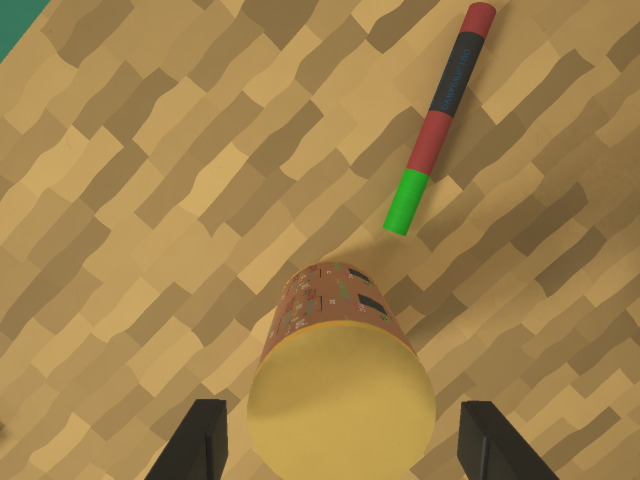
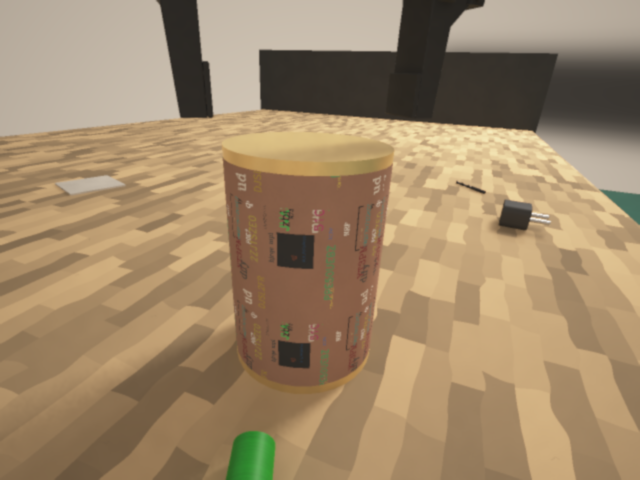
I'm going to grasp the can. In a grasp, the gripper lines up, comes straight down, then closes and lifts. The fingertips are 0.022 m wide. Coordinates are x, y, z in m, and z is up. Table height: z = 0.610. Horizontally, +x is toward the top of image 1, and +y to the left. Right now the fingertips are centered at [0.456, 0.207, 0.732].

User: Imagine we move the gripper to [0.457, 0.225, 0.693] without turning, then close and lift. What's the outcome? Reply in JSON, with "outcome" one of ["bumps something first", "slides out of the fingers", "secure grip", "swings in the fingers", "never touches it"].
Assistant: {"outcome": "bumps something first"}
